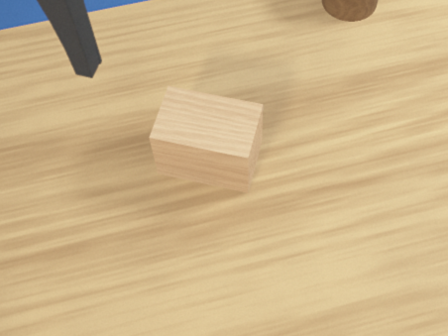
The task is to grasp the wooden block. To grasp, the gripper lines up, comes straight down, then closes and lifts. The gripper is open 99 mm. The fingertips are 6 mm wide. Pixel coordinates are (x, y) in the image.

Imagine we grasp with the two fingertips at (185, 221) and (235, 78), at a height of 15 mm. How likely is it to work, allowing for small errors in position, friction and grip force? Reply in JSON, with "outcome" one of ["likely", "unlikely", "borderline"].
{"outcome": "likely"}
